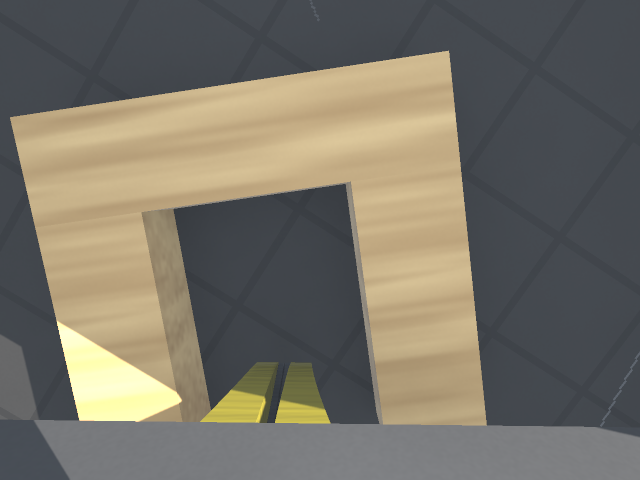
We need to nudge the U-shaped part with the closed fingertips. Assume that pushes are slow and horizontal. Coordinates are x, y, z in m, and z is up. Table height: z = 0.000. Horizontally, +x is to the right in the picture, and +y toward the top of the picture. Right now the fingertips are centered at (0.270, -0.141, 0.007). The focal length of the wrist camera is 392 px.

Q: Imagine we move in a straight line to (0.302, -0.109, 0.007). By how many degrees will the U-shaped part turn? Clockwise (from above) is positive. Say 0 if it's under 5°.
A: -17
